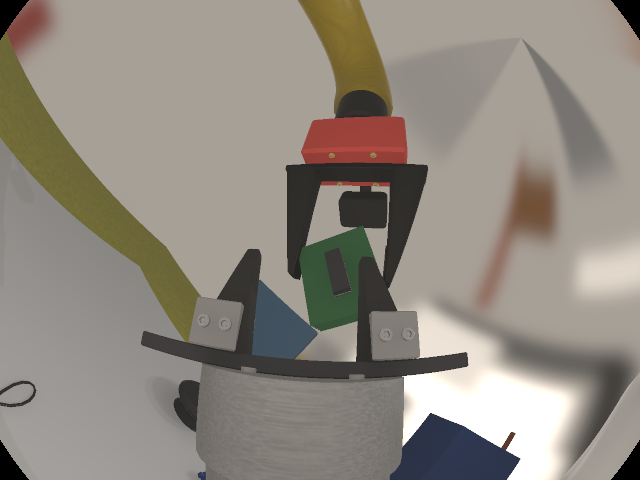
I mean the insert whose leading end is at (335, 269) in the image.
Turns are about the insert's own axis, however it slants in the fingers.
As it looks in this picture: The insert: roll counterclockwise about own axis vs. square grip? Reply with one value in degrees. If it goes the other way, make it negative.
23
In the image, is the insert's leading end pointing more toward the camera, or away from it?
toward
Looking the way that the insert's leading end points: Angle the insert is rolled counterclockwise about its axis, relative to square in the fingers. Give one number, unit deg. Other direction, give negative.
-23
